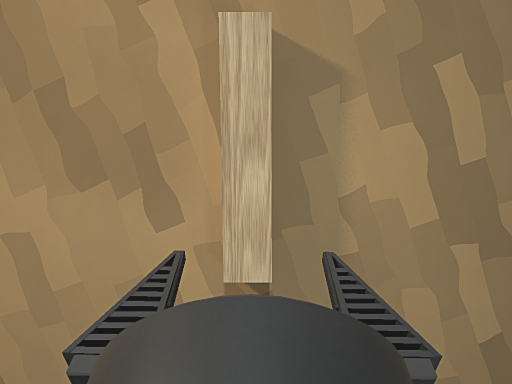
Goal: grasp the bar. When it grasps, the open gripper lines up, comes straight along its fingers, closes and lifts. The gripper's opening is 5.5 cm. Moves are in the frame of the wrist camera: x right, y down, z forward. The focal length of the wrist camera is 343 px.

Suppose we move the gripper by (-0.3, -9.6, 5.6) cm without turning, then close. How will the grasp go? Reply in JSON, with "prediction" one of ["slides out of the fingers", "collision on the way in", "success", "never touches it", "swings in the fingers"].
{"prediction": "success"}

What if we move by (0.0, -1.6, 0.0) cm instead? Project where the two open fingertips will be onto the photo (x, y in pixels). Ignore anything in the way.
(185, 214) and (322, 215)

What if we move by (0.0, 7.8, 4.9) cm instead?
(203, 381) and (304, 382)

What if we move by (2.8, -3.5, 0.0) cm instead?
(253, 168) and (390, 169)

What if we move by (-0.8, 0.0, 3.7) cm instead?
(184, 241) and (292, 242)
